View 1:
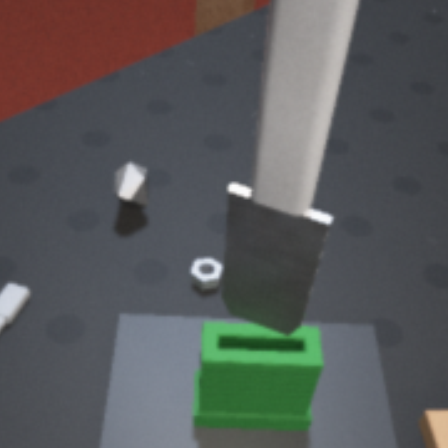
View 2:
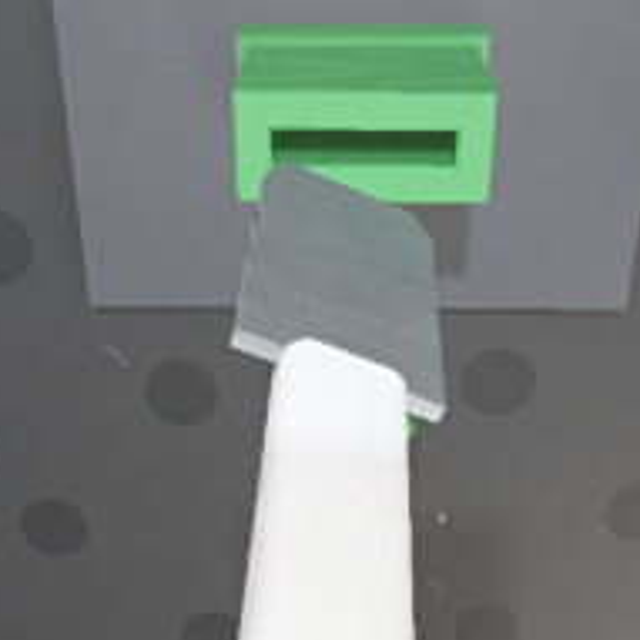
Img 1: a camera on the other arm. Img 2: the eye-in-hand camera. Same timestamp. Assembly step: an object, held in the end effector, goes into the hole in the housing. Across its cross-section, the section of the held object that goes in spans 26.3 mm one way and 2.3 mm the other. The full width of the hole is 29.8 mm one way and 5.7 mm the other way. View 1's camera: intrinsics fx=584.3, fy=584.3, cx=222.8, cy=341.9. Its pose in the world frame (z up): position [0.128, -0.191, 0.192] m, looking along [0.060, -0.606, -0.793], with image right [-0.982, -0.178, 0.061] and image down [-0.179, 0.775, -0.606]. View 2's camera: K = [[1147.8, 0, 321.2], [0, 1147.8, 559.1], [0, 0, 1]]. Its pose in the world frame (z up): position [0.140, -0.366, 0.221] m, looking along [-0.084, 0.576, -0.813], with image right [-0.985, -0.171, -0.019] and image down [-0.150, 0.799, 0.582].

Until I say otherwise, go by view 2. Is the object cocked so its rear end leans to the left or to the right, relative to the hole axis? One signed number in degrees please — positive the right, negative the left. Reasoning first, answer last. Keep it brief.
Leading end at [348, 190]
50 mm back along its center line: [340, 362]
If it were straight, that would be at [348, 327]
The difference has a component of 9.6 px to the left
At about 8.51 px/mm, that's 9.6 / 8.51 = 1.1 mm
Its rear end leans asin(1.1 / 50) = 1° that way, so its leading end points to the right
Final answer: -1
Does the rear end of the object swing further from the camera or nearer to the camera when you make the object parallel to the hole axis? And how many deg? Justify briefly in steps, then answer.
Leading end at [348, 190]
50 mm back along its center line: [340, 362]
If it were straight, that would be at [348, 327]
The difference has a component of 35.7 px further from the camera
At about 7.85 px/mm, that's 35.7 / 7.85 = 4.5 mm
Its rear end leans asin(4.5 / 50) = 5° that way, so its leading end points nearer to the camera
Final answer: 5 deg nearer
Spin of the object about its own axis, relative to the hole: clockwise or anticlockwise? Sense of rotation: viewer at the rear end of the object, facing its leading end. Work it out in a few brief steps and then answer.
Across its leading end, its midline runs from [286, 164] to [409, 215]
Matched to the hole, that would run from [281, 189] to [415, 190]
So it's rolled about 22° clockwise
Final answer: clockwise
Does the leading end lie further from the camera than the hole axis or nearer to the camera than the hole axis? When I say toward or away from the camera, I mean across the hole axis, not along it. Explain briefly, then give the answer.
View 2: leading end at [348, 190], hole at [363, 149]
View 1: leading end at [259, 324], hole at [261, 343]
Let g be the gap along the axis, d the offset away from view 2's camera, and s the offset to the right in view 2
s ≈ -2.4 mm
In view 2 it looks 5.7 mm out along the axis: 0.27 g + 0.96 d + 0.02 s = 5.7
In view 1 it looks 5.9 mm out along the axis: 0.62 g - 0.77 d + 0.17 s = 5.9
Solving: g = 13.1 mm, d = 2.3 mm
Final answer: further
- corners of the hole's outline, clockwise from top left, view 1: [218, 334], [304, 338], [305, 351], [218, 347]
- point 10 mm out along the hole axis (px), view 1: [265, 324]
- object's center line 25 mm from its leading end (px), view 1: [267, 275]
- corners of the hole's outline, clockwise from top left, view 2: [269, 130], [458, 131], [455, 168], [270, 167]
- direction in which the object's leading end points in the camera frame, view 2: [0.04, -0.65, 0.76]
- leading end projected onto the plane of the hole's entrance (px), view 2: [348, 164]
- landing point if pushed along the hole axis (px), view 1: [255, 348]
